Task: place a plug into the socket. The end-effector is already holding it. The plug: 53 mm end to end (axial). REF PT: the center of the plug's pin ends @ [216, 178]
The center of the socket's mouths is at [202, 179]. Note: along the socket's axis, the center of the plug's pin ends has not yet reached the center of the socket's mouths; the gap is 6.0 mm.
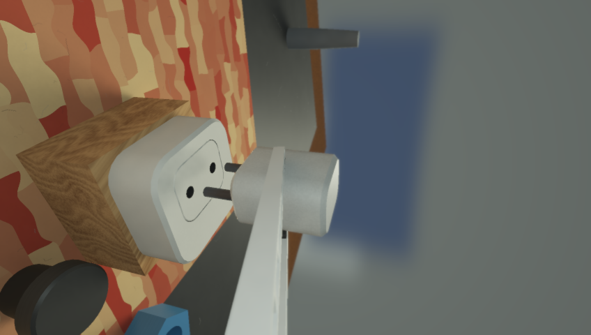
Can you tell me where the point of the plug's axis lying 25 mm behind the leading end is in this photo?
[267, 185]
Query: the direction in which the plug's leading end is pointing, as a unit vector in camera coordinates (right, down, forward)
[-0.96, -0.11, 0.25]
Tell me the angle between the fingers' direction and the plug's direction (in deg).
74
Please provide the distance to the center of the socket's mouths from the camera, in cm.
14.0 cm
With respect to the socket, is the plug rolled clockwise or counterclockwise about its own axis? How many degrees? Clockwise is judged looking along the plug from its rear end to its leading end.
1 degree counterclockwise
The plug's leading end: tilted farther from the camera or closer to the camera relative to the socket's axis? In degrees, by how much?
0 degrees
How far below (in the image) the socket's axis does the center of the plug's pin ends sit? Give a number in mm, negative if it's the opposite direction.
-1.3
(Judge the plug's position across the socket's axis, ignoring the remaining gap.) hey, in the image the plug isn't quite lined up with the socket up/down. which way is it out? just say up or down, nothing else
up
